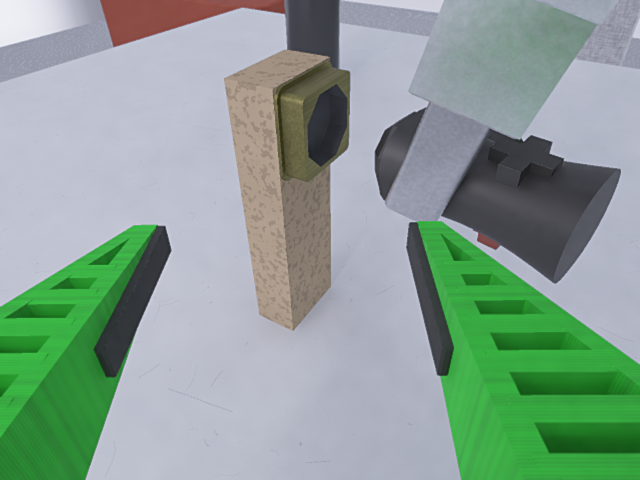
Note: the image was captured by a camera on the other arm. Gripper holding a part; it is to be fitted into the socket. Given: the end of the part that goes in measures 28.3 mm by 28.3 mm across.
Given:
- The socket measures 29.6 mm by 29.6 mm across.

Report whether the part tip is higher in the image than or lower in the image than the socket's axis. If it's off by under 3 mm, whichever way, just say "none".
none

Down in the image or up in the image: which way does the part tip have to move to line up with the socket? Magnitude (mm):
Up, 2 mm

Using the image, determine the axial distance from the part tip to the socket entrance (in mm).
26 mm

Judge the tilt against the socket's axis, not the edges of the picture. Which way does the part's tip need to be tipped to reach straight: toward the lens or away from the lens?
Toward the lens, by 11°.

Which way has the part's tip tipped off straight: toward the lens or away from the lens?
Away from the lens, by 11°.

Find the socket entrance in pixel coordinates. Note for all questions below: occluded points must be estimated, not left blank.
[328, 126]

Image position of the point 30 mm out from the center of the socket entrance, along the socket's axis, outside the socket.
[400, 144]

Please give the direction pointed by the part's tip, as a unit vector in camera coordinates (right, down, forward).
[-0.71, -0.44, 0.56]

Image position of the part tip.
[391, 148]

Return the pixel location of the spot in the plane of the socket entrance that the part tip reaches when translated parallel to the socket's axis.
[330, 133]
